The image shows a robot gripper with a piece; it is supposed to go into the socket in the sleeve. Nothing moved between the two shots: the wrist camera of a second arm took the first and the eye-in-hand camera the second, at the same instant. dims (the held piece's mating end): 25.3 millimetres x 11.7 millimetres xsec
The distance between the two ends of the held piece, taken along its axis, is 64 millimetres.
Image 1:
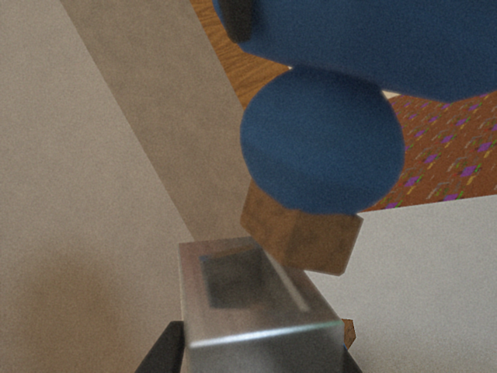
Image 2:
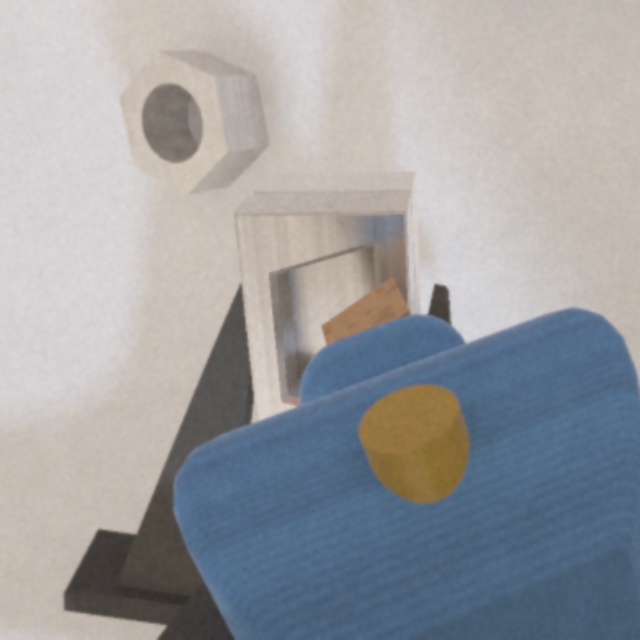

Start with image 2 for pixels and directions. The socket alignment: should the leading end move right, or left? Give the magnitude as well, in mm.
Left, 7.8 mm
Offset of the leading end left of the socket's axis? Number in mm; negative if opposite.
-7.8
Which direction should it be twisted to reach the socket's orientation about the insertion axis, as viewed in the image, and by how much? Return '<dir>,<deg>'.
clockwise,14
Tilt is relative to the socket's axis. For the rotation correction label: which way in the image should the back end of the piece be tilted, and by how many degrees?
Left, 16°
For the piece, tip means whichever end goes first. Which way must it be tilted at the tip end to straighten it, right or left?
right
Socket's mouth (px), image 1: [243, 274]
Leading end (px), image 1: [282, 244]
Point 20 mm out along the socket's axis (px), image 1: [241, 179]
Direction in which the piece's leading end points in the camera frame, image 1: [-0.27, 0.93, 0.24]
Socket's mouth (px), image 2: [329, 338]
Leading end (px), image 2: [377, 360]
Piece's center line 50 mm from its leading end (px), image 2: [474, 615]
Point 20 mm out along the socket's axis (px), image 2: [306, 406]
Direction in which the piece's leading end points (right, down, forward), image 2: [-0.28, -0.37, 0.89]
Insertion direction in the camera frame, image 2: [0.00, -0.34, 0.94]
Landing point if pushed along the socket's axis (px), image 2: [381, 342]
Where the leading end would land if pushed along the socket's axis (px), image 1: [282, 271]
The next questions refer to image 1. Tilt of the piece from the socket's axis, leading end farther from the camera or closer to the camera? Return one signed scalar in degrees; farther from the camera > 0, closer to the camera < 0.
-1
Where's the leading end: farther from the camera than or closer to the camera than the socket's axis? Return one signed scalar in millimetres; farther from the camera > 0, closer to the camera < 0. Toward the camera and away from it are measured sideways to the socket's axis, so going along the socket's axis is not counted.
1.3
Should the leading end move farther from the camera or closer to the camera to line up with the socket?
Closer
